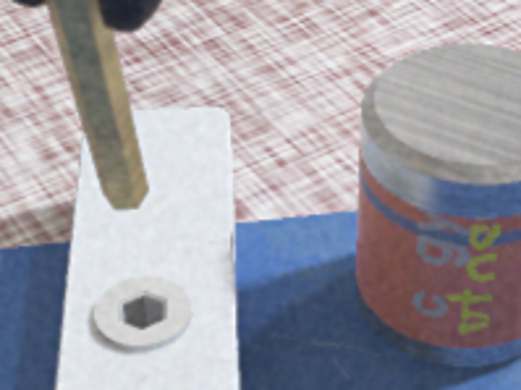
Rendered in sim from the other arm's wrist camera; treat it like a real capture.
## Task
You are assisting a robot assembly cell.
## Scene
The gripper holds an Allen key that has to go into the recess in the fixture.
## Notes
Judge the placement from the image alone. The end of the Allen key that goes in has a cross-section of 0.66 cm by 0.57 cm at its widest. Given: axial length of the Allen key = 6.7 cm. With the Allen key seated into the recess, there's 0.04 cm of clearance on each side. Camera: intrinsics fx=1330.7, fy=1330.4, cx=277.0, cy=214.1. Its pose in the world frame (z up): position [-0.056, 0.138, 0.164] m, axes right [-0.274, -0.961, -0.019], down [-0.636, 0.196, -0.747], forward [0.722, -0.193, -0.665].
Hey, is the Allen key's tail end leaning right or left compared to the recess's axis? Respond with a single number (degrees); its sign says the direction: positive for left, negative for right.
4
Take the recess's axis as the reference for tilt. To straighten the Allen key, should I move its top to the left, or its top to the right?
Top to the right
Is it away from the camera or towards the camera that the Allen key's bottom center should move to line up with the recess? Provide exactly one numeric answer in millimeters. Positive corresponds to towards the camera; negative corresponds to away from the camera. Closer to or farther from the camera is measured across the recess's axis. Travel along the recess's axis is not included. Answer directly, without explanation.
-3.0
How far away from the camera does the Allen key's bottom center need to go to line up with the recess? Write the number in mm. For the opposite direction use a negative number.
3.0
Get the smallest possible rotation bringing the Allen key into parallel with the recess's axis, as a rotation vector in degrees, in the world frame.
[6, 20, 0]
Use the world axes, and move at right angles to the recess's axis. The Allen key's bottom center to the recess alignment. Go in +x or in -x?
+x
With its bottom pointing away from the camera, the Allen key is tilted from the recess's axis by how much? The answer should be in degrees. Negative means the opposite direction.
21
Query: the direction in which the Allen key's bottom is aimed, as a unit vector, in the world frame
[0.35, -0.10, -0.93]
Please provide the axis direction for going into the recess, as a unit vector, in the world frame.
[0.00, 0.00, -1.00]
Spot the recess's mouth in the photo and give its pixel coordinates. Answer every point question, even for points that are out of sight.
[142, 309]
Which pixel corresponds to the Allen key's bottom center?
[126, 193]
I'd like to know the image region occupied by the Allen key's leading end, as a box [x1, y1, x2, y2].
[104, 174, 148, 212]
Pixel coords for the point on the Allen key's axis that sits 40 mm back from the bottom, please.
[82, 24]
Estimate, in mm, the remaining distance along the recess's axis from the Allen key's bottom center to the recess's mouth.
26.0 mm
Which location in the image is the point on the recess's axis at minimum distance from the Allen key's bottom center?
[126, 179]
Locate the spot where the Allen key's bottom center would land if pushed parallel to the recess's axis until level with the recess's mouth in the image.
[142, 323]
